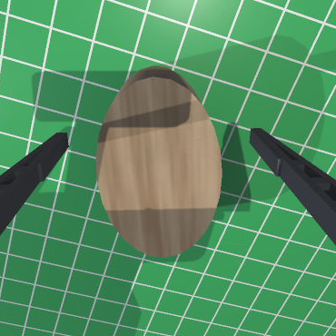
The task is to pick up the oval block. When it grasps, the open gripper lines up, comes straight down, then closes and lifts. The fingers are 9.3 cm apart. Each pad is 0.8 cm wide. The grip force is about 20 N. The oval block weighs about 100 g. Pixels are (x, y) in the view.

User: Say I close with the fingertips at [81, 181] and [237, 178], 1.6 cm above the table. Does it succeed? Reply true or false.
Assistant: true
